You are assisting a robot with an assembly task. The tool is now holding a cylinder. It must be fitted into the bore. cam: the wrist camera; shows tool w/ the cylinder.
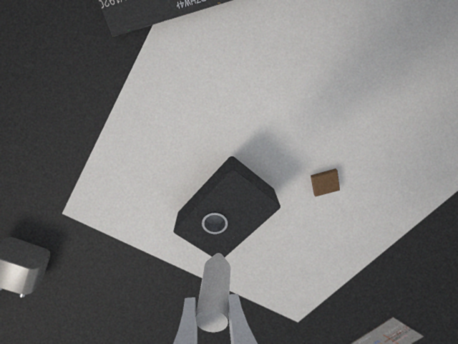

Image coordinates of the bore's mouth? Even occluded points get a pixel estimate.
(214, 223)
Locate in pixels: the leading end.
(218, 256)
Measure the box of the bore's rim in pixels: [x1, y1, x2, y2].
[204, 214, 225, 232]
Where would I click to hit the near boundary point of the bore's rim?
(214, 214)
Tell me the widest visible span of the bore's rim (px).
21 px
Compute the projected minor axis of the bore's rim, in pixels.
17 px
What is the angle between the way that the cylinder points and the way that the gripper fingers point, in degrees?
9°
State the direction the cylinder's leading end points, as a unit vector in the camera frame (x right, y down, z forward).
[0.07, -0.42, 0.90]
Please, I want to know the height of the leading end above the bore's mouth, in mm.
37.5 mm
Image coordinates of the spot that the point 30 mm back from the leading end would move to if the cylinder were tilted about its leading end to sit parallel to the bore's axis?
(218, 303)
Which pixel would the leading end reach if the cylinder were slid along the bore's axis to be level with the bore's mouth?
(218, 217)
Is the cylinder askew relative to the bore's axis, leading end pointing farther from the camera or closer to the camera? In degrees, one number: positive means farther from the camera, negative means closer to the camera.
1
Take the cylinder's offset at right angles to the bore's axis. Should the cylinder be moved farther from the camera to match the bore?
Yes
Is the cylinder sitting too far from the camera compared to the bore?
No
